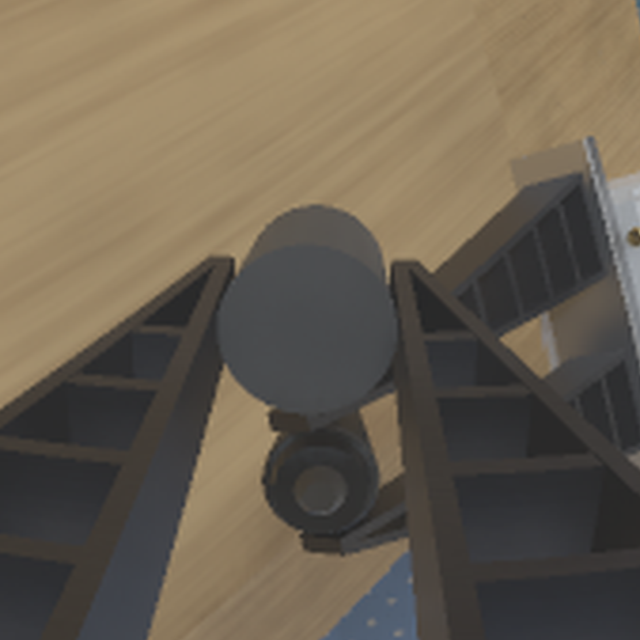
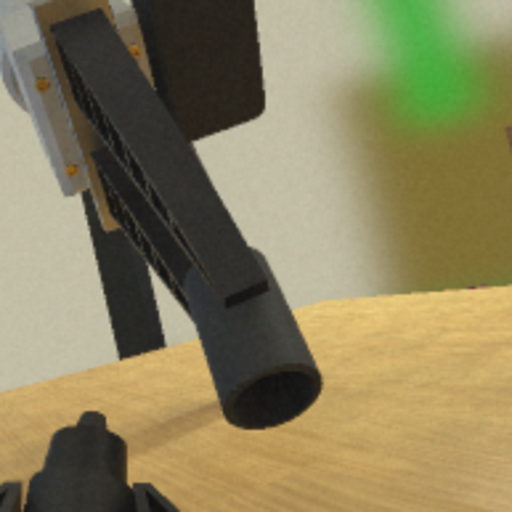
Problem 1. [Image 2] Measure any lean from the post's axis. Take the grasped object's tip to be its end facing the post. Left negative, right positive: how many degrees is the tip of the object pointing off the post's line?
15°

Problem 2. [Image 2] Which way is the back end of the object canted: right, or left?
It's canted left.

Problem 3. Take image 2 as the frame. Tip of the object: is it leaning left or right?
Right.

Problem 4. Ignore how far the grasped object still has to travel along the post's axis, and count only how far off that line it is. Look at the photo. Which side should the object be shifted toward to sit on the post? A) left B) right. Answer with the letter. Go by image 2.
A

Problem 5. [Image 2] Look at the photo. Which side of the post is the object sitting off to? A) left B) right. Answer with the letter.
B

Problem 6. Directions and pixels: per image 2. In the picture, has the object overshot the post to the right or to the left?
It has overshot to the right.

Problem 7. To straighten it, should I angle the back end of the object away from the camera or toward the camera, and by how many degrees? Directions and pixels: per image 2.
Toward the camera, 3 degrees

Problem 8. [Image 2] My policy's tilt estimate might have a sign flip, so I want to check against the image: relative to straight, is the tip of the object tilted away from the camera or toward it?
The tip is tilted toward the camera.

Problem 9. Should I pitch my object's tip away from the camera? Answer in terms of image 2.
Yes.

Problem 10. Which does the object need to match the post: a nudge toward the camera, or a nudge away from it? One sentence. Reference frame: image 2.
It needs a nudge away from the camera.

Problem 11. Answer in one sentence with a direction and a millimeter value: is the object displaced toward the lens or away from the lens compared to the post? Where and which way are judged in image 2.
It is displaced 4.9 mm toward the lens.

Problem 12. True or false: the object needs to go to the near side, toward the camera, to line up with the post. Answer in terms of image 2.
False
